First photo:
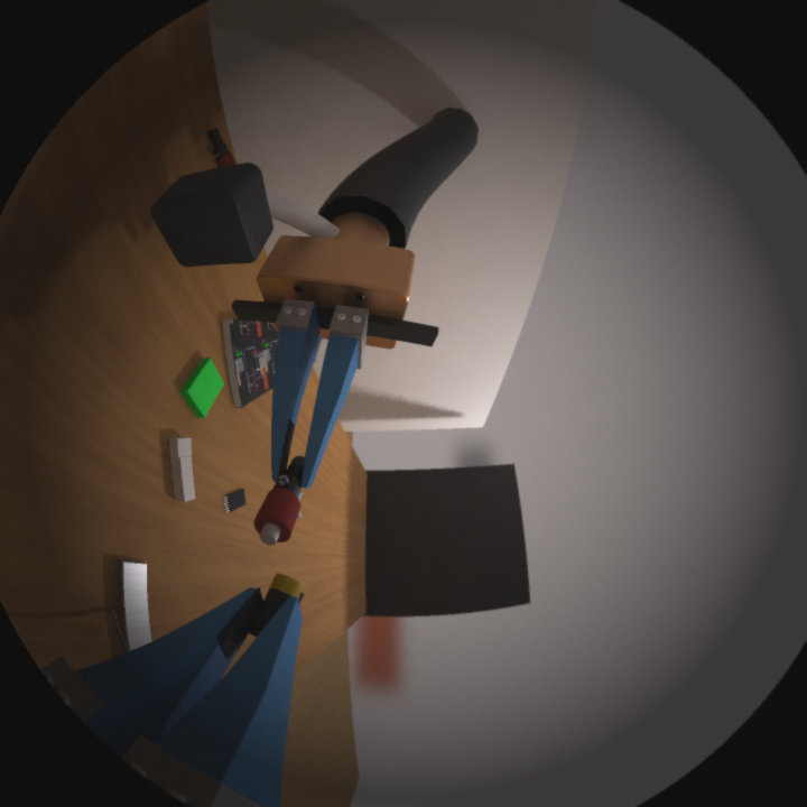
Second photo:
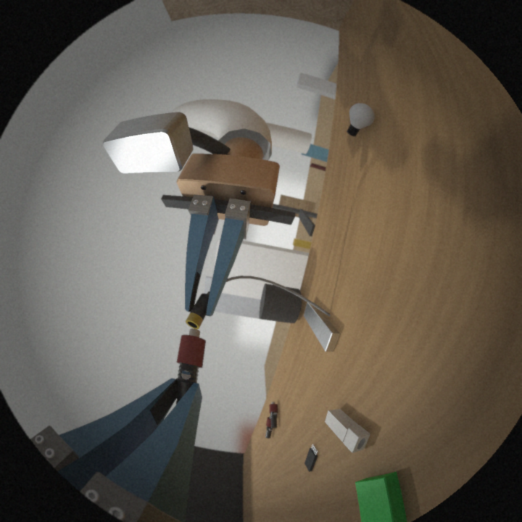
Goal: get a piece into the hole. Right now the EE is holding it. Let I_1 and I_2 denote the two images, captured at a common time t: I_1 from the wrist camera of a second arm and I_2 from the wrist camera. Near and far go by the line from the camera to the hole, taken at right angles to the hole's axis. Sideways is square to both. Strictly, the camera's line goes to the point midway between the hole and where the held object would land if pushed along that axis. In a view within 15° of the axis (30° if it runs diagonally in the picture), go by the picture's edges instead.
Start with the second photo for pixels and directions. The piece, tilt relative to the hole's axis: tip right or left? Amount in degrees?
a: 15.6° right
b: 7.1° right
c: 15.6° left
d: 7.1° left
c

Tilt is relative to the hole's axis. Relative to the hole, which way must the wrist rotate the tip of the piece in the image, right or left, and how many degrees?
Right, 15.6 degrees

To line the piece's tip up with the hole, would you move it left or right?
left

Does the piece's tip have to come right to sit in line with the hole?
no

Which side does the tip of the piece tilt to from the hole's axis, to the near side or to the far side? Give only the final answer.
near side

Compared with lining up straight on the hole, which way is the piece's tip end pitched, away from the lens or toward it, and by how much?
Toward the lens, 5.1°

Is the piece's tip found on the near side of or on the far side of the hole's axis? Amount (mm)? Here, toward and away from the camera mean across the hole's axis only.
15.6 mm to the near side

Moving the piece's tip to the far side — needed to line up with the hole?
yes
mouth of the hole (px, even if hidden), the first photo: (289, 580)
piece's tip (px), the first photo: (267, 539)
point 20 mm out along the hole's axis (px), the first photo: (306, 541)
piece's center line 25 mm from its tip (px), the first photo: (284, 499)
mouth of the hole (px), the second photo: (192, 324)
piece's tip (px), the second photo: (195, 330)
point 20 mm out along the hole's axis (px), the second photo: (180, 347)
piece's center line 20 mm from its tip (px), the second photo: (190, 360)
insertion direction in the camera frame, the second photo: [0.20, -0.61, 0.77]
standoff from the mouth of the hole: 9.2 mm
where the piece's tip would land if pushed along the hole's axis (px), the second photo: (200, 319)
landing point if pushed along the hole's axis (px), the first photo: (257, 558)

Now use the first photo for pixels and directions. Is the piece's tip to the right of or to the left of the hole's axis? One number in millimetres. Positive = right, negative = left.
-14.4

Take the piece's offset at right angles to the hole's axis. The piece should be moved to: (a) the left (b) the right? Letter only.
b

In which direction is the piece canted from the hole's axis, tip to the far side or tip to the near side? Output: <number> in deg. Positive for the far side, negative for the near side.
-15.4
